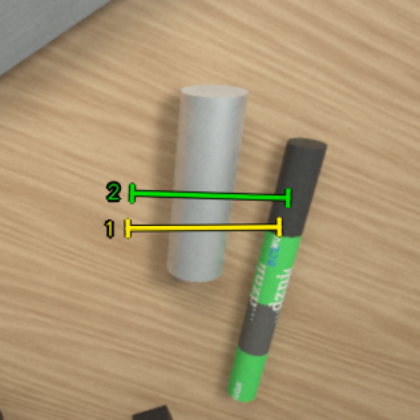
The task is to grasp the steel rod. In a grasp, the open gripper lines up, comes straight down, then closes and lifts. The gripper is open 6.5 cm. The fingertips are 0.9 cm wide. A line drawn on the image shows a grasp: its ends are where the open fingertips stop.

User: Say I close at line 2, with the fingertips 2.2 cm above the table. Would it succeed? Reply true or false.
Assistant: false
